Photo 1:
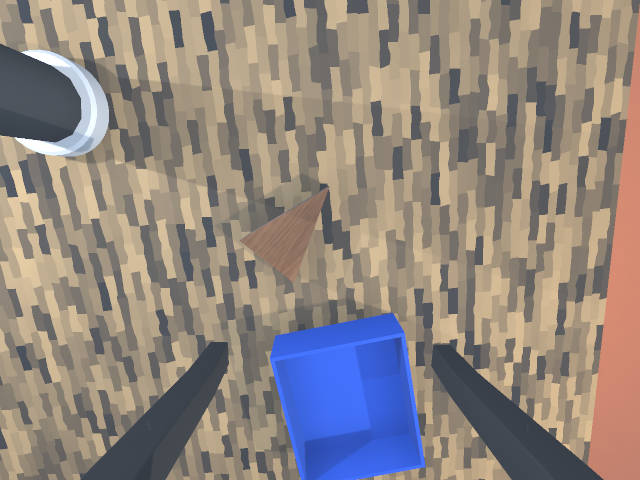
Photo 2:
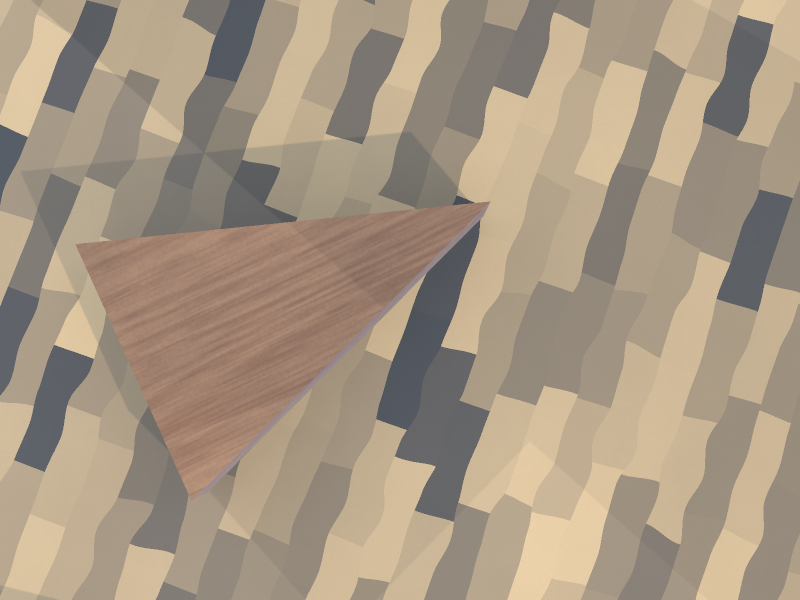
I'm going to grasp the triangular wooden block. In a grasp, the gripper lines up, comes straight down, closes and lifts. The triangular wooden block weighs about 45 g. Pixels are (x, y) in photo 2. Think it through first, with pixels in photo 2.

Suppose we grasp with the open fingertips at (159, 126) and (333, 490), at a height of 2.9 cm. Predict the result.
Way in: clear.
Between the pads: nothing. They close 0.7 cm short of it.
Answer: The fingers miss it, and close on air.
